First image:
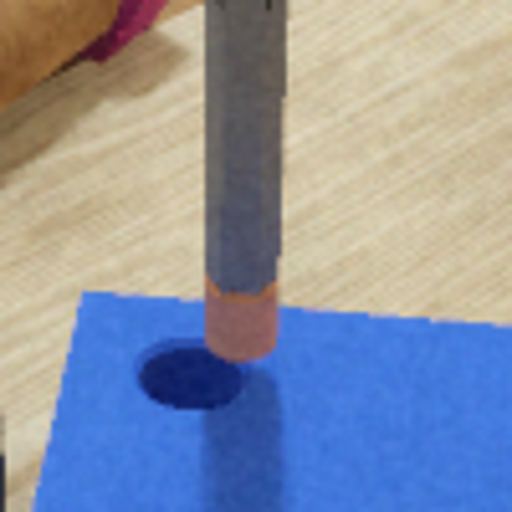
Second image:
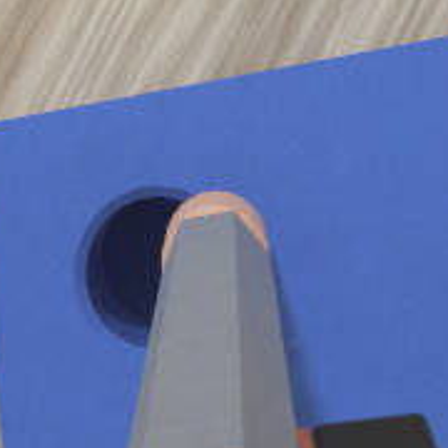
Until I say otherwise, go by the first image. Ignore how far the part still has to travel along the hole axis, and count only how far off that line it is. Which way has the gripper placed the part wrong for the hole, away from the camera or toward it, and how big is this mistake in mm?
Away from the camera, 2 mm.
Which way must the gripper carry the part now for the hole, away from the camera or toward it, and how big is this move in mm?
Toward the camera, 2 mm.
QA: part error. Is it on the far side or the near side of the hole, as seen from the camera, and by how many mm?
Far side, 2 mm
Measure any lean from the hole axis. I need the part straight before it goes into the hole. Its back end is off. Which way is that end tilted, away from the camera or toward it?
Toward the camera.
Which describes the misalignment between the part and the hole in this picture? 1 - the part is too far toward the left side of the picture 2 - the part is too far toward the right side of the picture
2
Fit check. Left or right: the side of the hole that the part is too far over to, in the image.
Right
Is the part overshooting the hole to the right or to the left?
right
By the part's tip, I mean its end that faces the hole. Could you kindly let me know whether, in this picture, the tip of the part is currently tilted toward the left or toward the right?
The tip is tilted toward the right.
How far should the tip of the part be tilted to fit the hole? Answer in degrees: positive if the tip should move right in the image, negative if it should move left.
-2°
